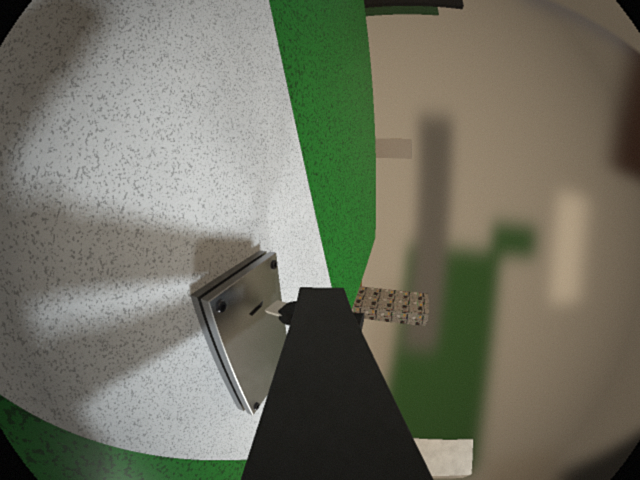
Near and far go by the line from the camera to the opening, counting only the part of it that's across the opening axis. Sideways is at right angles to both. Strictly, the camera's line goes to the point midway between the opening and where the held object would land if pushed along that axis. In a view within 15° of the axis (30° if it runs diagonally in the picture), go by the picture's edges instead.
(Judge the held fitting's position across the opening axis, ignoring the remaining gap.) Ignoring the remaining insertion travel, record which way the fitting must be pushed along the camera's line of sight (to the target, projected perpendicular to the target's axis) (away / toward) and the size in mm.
Toward, 3.9 mm
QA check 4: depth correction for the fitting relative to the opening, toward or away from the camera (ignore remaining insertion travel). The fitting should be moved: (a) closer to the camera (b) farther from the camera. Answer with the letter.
a
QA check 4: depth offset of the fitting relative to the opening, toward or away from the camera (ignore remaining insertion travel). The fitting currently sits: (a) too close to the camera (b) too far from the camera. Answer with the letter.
b
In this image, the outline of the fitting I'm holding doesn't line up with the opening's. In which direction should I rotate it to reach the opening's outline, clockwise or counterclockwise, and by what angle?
Counterclockwise, 9°.
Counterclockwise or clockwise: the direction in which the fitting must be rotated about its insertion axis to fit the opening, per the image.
counterclockwise
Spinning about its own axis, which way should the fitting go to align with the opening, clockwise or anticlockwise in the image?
It should go anticlockwise.
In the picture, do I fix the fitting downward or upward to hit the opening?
Fix it downward in the picture.
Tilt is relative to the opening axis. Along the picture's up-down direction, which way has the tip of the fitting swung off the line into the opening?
Upward
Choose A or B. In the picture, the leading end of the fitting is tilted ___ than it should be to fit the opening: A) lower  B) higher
B
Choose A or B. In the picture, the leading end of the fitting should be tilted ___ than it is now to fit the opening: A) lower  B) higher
A
